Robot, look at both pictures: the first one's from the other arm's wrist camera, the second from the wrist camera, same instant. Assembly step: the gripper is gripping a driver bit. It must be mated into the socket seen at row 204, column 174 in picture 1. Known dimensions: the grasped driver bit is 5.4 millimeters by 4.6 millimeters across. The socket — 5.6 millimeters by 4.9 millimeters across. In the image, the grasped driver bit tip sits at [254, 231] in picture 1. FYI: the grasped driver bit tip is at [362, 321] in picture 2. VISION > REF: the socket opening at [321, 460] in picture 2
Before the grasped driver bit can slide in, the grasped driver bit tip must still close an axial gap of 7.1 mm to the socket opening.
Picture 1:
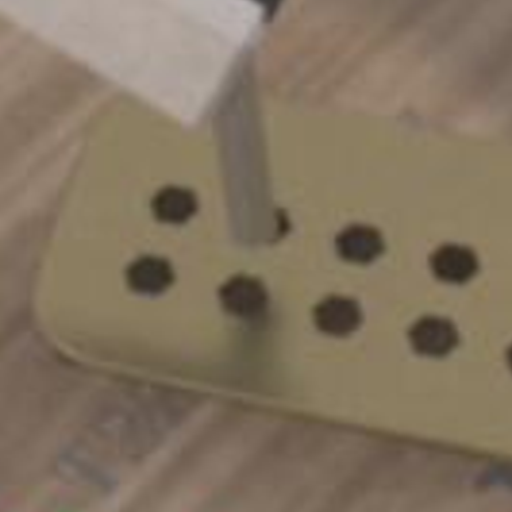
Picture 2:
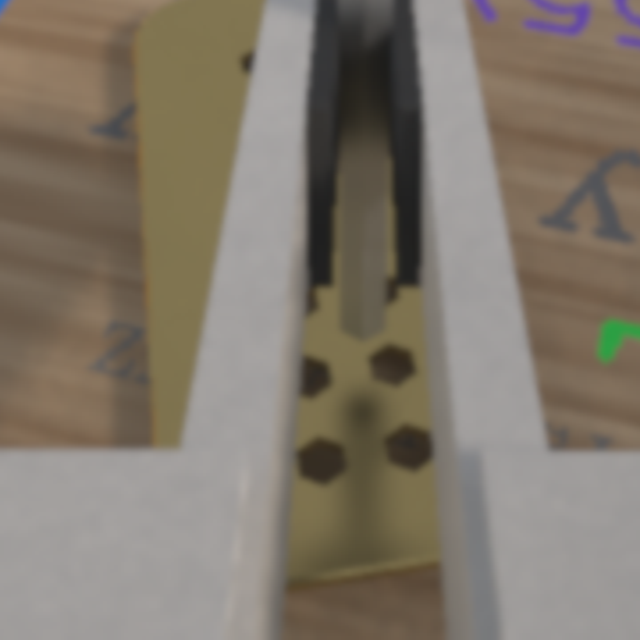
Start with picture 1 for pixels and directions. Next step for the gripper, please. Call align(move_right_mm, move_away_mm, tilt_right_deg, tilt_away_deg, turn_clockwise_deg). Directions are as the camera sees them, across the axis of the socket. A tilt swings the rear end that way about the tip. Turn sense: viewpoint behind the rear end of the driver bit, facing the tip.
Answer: align(-7.9, 8.8, 4, -2, -10)
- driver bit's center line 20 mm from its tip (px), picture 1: [235, 103]
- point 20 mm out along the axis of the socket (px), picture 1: [165, 85]
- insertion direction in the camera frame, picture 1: [0.07, 0.58, 0.81]
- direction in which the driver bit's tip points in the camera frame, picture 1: [0.14, 0.60, 0.79]
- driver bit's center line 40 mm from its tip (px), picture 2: [364, 51]
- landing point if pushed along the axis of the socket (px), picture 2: [362, 365]
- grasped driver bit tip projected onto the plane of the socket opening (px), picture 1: [255, 271]
